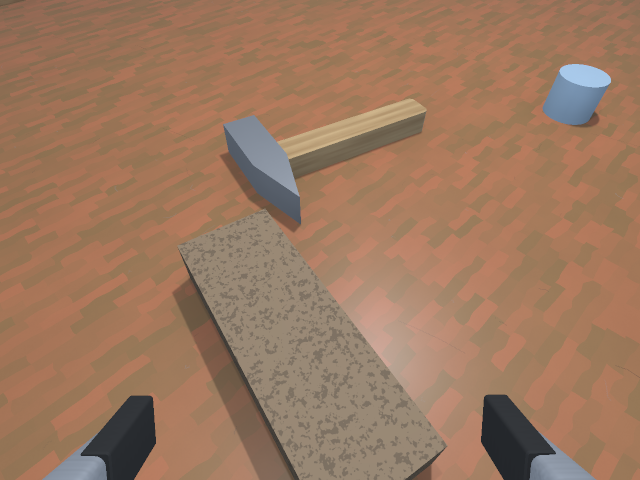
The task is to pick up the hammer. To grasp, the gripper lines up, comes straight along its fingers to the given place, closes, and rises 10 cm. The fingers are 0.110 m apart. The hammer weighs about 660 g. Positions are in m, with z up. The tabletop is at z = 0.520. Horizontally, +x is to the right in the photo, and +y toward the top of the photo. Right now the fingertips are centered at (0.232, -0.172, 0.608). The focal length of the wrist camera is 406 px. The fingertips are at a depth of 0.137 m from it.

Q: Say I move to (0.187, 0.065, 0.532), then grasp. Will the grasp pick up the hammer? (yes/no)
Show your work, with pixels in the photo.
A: Open fingertips: (202, 159) and (330, 159)
Their height above the table: 0.012 m
Way in: clear.
The fingers overlap it by 0.036 m from their tips.
Width at the pads: 0.061 m
Once gripped, the pads press on it about 10° from head-on.
Weight: about 660 g
Center of mass: (270, 159)
The pads can hold that.
Answer: yes
